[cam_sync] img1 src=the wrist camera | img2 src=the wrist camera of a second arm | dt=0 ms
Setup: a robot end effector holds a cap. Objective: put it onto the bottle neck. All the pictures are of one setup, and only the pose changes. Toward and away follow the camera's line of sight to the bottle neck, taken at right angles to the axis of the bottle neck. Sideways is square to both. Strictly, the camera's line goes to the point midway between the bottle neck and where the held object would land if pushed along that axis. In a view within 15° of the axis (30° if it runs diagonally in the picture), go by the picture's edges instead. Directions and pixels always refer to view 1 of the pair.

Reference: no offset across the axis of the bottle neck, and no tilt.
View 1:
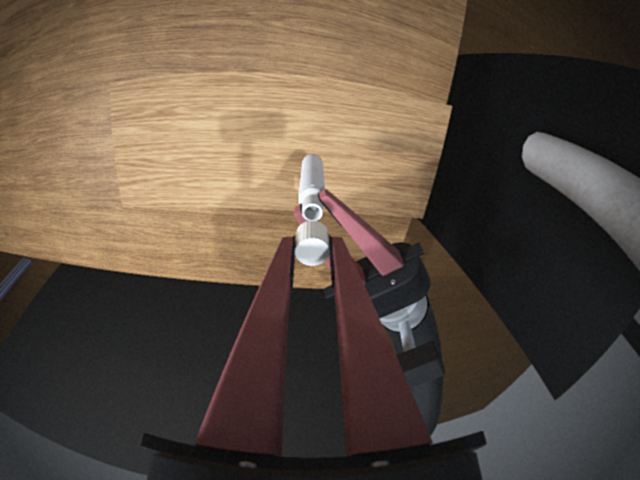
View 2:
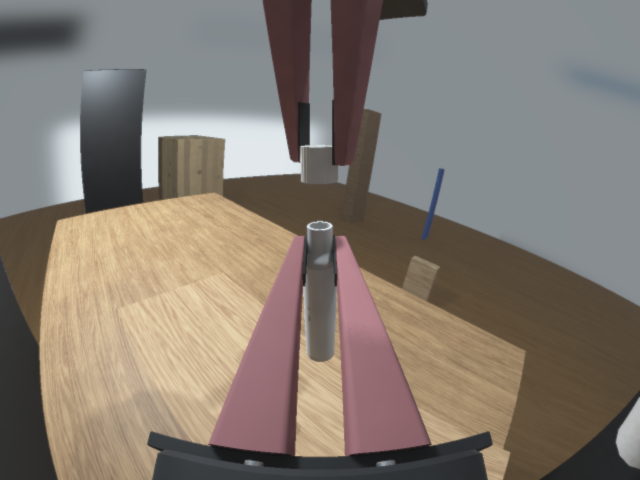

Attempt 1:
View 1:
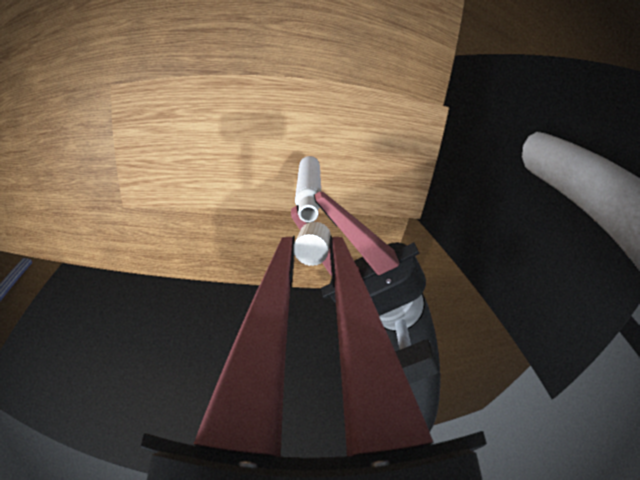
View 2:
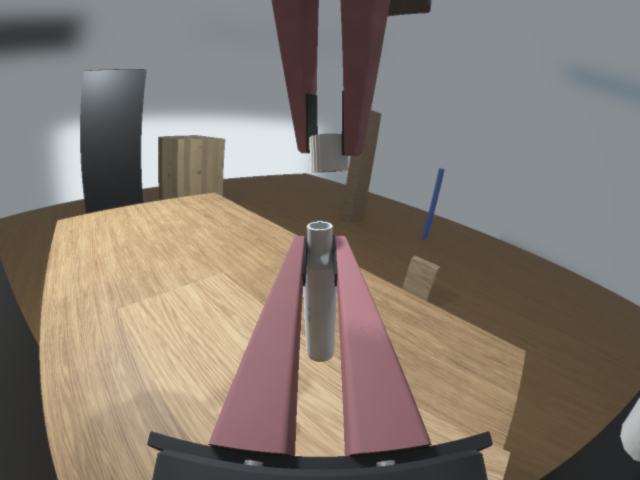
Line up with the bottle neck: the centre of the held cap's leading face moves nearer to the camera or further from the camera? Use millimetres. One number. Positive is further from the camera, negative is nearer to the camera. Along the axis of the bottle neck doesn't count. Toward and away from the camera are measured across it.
2.4
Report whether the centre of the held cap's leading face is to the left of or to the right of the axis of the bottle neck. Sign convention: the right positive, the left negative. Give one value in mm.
4.9
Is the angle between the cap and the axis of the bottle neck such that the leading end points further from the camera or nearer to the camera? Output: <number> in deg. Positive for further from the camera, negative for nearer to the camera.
9
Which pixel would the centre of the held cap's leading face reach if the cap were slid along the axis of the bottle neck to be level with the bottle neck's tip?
(315, 211)

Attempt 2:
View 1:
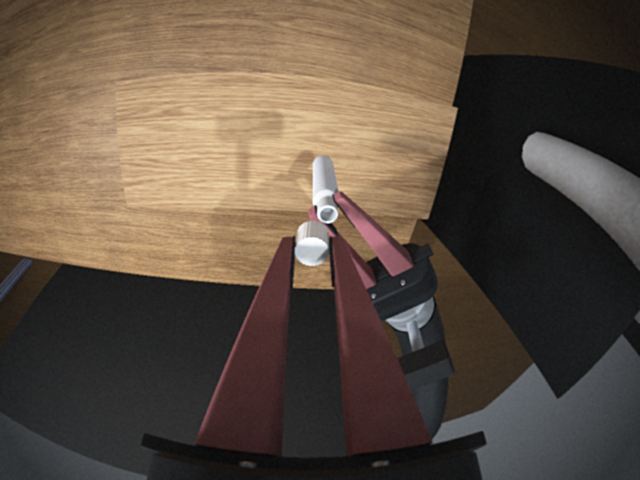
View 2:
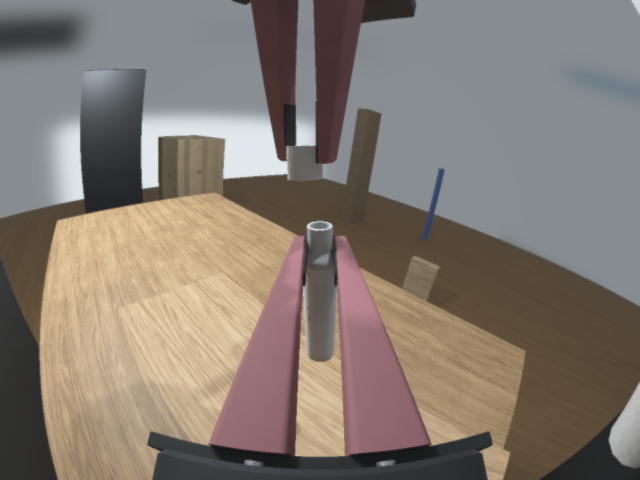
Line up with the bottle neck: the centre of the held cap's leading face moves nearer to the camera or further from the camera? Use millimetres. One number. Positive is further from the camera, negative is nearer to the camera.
1.7
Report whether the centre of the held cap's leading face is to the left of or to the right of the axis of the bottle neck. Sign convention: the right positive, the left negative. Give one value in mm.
-10.5
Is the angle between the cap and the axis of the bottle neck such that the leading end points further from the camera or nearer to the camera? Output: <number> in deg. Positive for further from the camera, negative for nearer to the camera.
2
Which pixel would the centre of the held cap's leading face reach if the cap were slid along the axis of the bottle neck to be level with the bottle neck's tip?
(313, 213)

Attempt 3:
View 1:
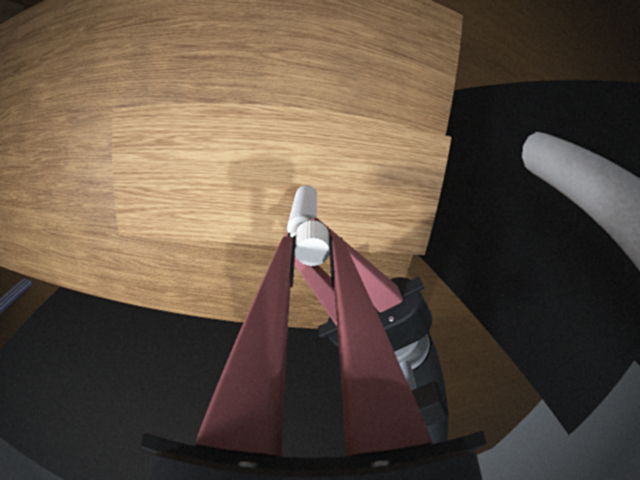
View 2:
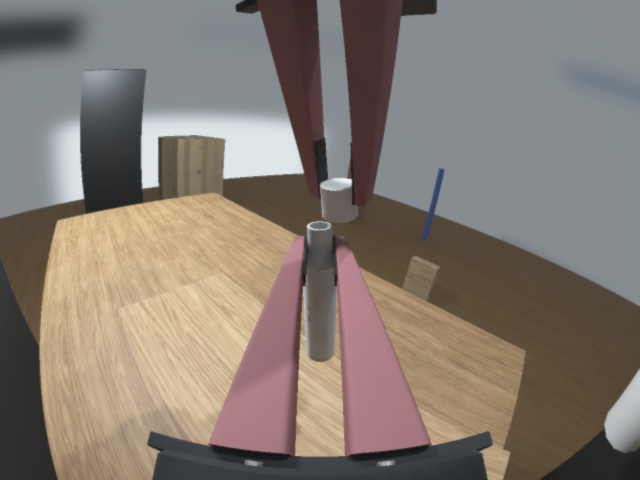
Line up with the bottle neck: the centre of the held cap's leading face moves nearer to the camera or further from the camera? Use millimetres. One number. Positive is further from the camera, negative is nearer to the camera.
9.3
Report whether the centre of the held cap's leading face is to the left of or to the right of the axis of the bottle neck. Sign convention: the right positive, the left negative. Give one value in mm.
7.4
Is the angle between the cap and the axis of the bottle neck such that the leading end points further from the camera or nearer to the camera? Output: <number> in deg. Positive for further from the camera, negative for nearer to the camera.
-9
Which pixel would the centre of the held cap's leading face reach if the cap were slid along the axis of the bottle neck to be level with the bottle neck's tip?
(312, 230)

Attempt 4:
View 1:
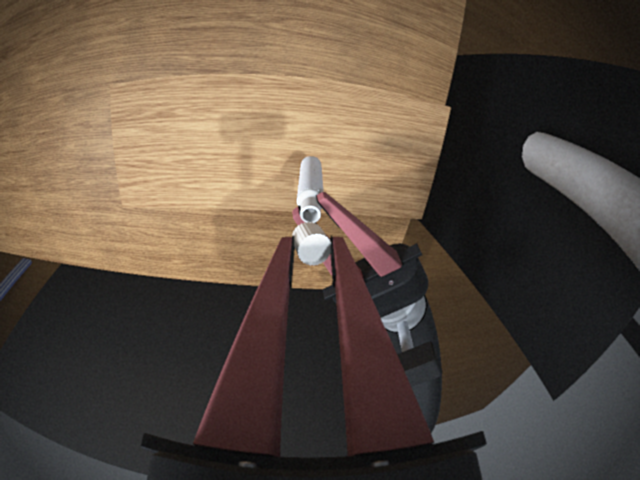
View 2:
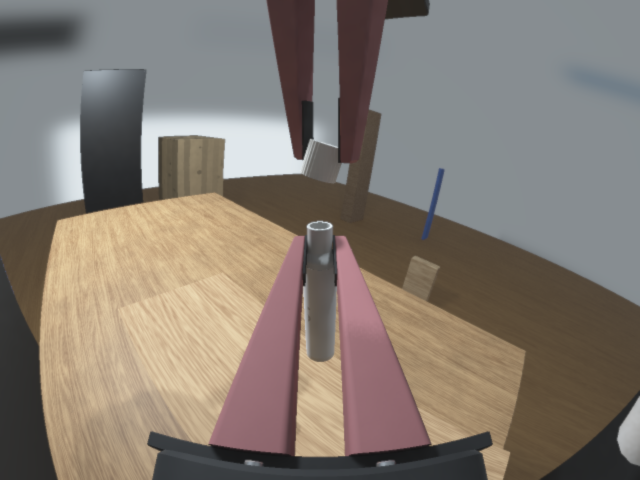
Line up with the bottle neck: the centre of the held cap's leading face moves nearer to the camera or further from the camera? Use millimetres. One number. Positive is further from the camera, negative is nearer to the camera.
0.7
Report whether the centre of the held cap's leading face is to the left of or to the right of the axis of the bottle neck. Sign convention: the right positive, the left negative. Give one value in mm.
-1.7
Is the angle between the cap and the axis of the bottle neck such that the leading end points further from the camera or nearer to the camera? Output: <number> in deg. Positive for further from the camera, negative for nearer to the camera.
11
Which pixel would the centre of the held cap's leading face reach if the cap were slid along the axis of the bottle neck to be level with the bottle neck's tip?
(308, 214)

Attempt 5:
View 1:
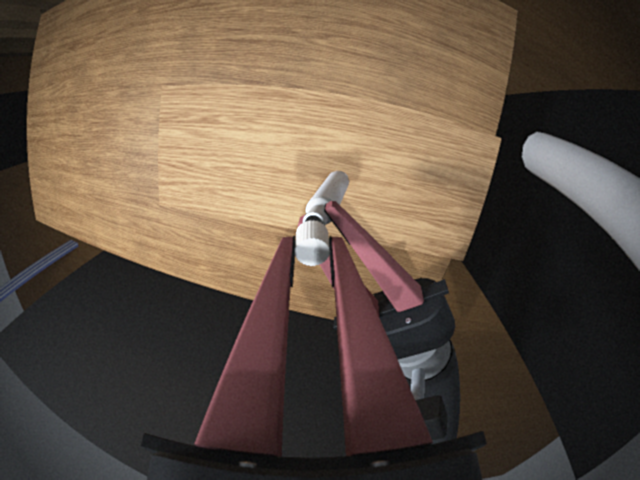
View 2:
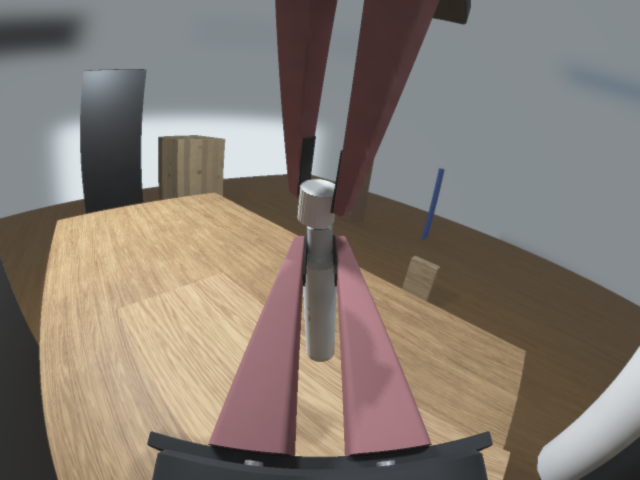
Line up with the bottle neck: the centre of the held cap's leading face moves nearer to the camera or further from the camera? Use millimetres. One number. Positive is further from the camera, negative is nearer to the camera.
-4.0
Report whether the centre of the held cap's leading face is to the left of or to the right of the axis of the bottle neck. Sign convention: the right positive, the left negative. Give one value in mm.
2.5
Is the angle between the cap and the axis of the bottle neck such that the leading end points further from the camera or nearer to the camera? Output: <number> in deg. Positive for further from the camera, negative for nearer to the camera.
-1
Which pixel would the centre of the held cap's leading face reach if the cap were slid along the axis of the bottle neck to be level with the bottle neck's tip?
(314, 229)
